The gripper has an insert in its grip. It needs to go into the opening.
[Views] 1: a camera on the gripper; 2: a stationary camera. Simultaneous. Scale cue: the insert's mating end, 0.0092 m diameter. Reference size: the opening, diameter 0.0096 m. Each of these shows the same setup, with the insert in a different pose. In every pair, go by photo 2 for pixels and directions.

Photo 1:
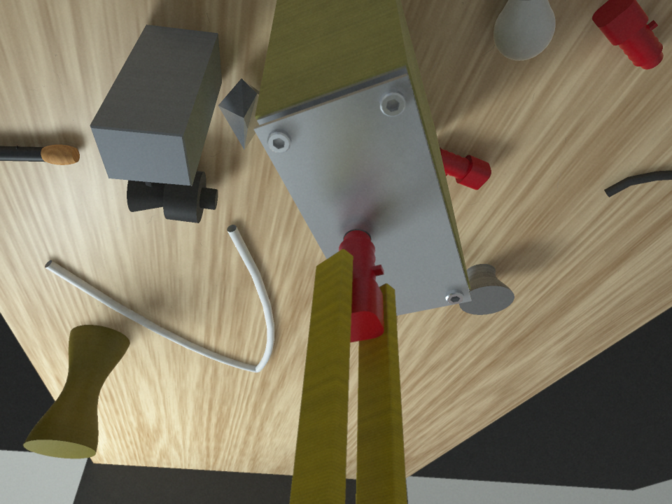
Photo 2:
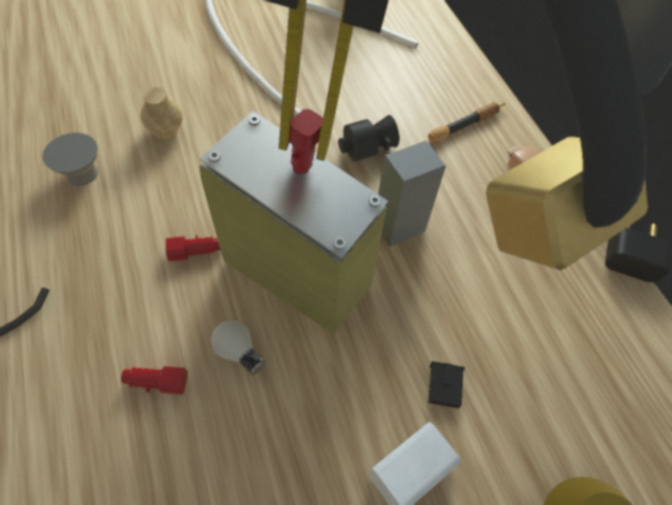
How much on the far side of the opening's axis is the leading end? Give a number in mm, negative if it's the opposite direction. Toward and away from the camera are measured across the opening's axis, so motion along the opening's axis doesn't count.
0
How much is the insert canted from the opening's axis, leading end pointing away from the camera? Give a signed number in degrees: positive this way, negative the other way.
0
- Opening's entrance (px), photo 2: [300, 167]
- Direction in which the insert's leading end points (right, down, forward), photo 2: [-0.15, 0.45, 0.88]

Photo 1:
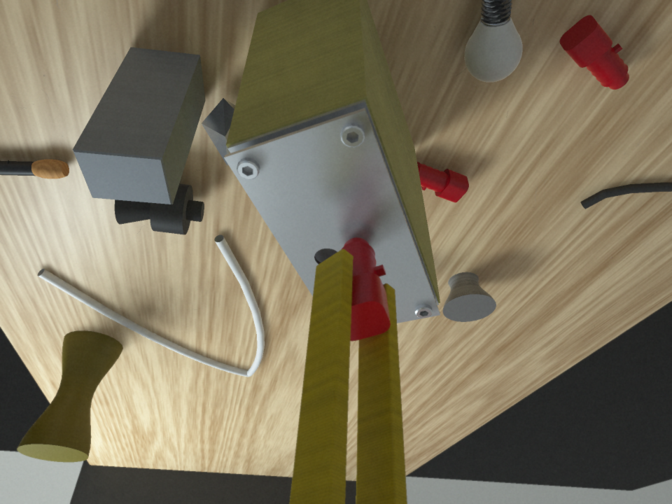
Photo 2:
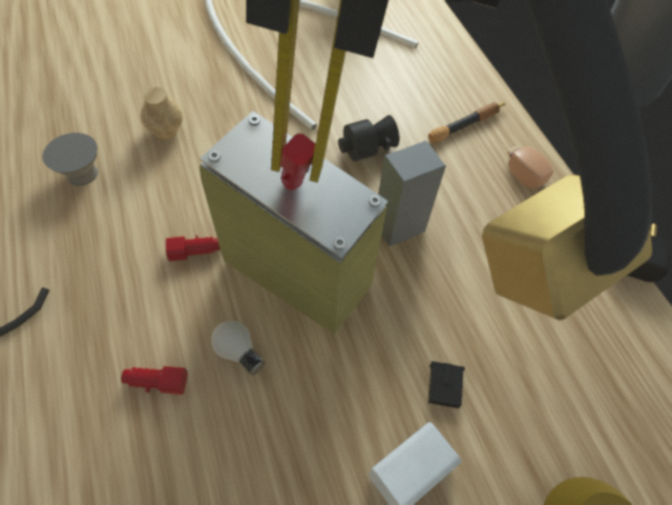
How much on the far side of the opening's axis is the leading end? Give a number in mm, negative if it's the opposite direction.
-11
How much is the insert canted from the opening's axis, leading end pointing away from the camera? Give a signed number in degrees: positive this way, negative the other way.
9
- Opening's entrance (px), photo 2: [300, 167]
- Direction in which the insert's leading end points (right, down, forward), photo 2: [-0.20, 0.29, 0.94]

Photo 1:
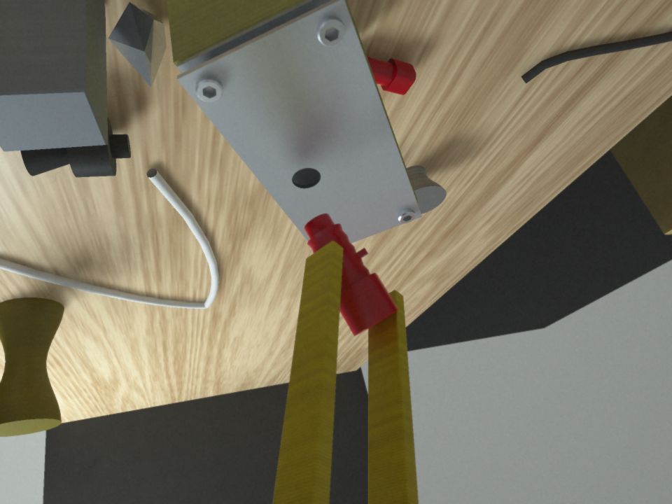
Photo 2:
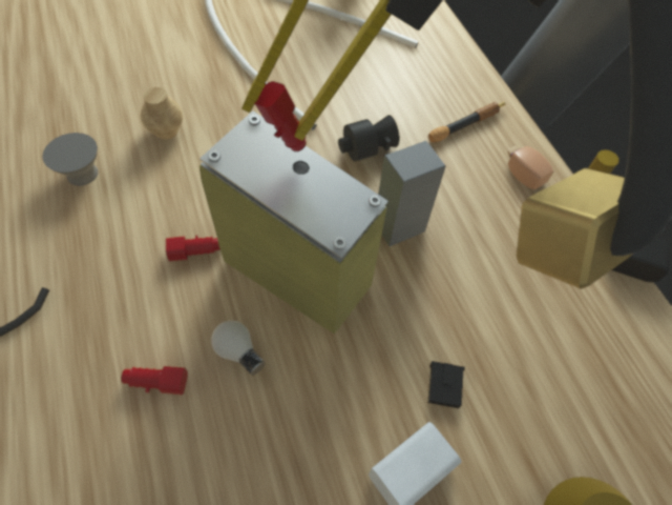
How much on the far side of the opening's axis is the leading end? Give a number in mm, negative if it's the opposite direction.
3
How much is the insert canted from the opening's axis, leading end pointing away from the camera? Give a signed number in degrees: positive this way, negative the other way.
-1
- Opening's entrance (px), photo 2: [300, 167]
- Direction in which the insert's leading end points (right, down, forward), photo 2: [0.31, 0.48, 0.82]

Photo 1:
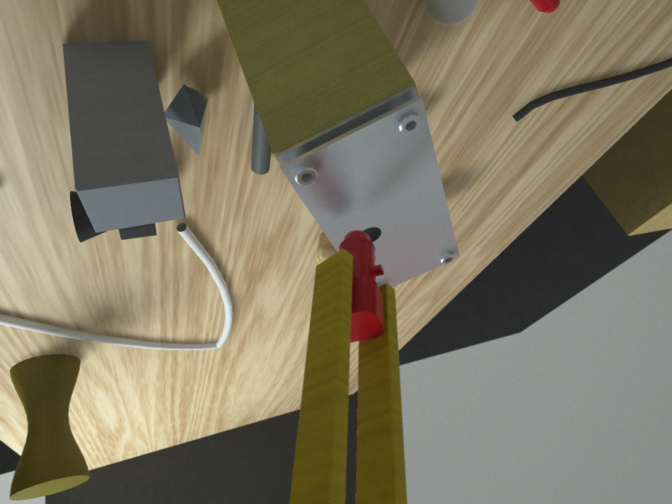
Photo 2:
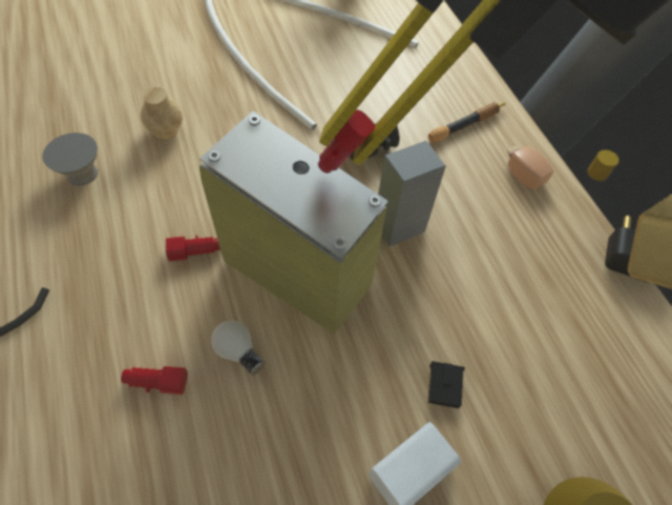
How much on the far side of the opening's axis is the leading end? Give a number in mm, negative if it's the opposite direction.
-2
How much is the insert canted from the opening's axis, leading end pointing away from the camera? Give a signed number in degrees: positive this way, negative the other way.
-6
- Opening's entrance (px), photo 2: [300, 167]
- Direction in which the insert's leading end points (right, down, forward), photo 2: [-0.50, 0.44, 0.75]

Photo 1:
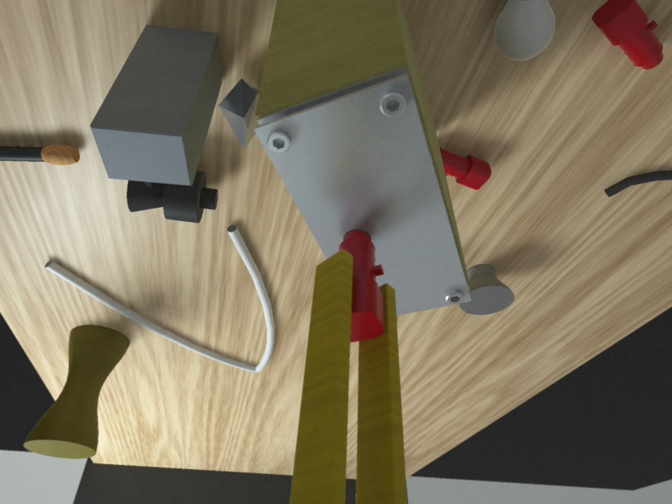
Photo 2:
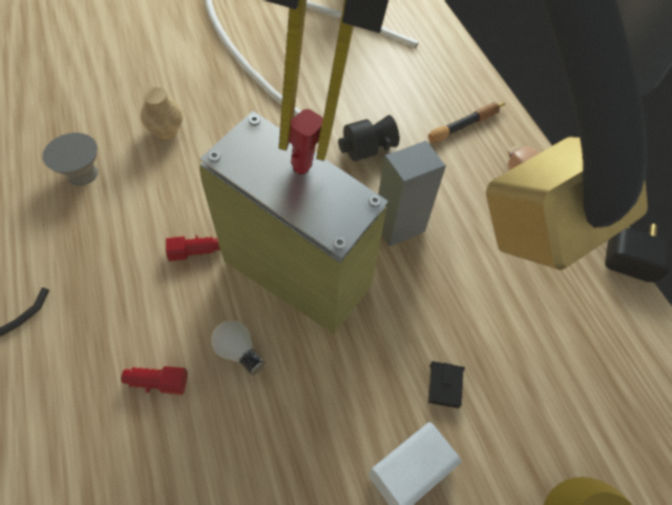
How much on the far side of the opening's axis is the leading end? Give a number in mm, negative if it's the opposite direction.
0
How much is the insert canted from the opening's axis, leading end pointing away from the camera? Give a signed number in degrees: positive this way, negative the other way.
0
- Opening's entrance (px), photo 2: [300, 167]
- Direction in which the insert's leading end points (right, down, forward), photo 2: [-0.15, 0.45, 0.88]
